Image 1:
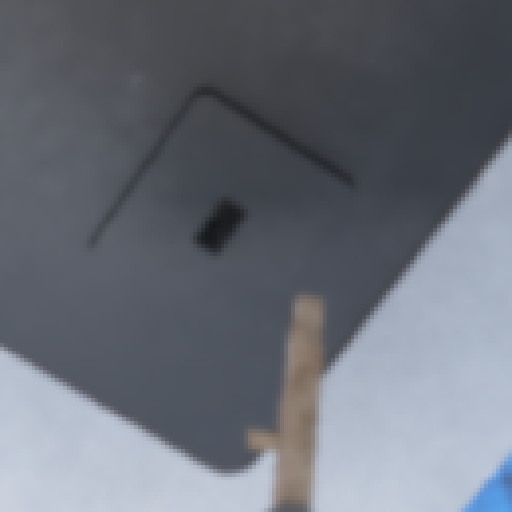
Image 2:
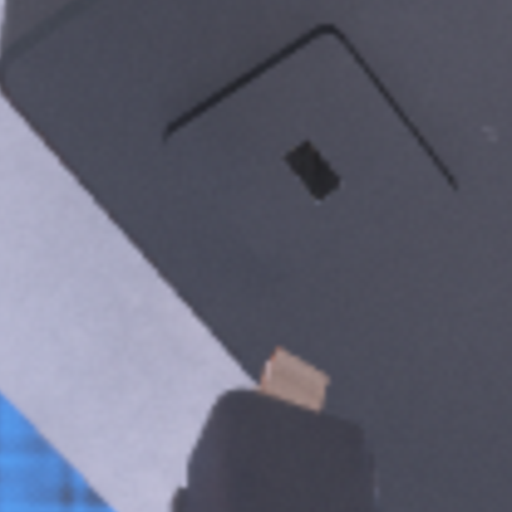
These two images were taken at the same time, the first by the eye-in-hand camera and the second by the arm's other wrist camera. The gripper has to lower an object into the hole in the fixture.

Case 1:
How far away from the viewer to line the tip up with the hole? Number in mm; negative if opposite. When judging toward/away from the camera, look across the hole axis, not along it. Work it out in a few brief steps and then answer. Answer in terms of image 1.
Image 1: tip at (306, 317), hole at (220, 227)
Image 2: tip at (296, 371), hole at (313, 171)
Let g be the gap along the axis, d the offset away from image 1's camera, and s the offset to the right in image 1
s ≈ 6.8 mm
In image 1 it looks 6.8 mm out along the axis: 0.41 g + 0.91 d - 0.04 s = 6.8
In image 2 it looks 14.6 mm out along the axis: 0.49 g - 0.34 d + 0.8 s = 14.6
Solving: g = 18.3 mm, d = -0.5 mm
Answer: 0.5

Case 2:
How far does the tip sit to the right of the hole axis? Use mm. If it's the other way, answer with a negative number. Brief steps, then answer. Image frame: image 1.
Tip at (306, 317), hole at (220, 227)
Gap along the axis ≈ 18.2 mm
Pushed straight in, it lands at (301, 219)
Its miss has a component of 80.7 px to the right
Scale that way ≈ 11.81 px/mm
Offset = 80.7 / 11.81 = 6.8 mm
Answer: 6.8

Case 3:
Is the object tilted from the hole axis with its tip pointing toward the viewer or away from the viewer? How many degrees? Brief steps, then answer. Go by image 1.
Tip at (306, 317)
20 mm back along its center line: (292, 483)
If it were straight, that would be at (313, 445)
The difference has a component of 40.5 px away from the viewer
At about 12.13 px/mm, that's 40.5 / 12.13 = 3.3 mm
Its tail end leans asin(3.3 / 20) = 9° that way, so its tip points toward the viewer
Answer: 9 degrees toward

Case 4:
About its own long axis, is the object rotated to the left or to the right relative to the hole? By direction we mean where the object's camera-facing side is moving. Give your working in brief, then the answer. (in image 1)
Across its tip, its midline runs from (293, 315) to (318, 319)
Matched to the hole, that would run from (295, 311) to (316, 323)
So it's rolled about 25° to the left
Answer: Left

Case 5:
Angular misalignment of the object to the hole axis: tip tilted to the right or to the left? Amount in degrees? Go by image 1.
4 degrees right

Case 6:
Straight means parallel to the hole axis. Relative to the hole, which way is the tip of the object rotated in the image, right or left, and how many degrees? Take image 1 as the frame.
Right, 4 degrees
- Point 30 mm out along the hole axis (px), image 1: (217, 397)
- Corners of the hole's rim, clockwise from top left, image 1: (223, 196), (249, 212), (217, 257), (191, 241)
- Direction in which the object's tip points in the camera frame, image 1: [0.06, -0.71, 0.71]
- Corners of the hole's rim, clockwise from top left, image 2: (281, 157), (308, 139), (344, 184), (317, 201)
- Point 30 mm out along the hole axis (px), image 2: (327, 386)
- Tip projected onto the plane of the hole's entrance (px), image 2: (289, 244)

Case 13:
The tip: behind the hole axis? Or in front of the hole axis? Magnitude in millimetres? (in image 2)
6.5 mm behind

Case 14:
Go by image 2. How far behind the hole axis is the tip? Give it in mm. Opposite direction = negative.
6.5

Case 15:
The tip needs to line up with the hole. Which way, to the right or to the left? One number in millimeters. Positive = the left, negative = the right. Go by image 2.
-2.2

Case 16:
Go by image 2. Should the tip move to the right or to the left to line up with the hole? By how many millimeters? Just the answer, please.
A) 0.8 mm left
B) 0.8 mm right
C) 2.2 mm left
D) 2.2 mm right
D
